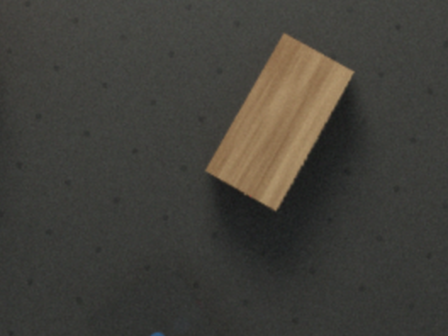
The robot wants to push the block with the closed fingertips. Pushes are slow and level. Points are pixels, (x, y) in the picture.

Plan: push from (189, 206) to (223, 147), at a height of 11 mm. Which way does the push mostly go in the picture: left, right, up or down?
up

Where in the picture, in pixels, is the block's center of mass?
(280, 123)

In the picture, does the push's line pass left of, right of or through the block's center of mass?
Left of it

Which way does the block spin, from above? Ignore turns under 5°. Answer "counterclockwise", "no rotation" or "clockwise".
clockwise
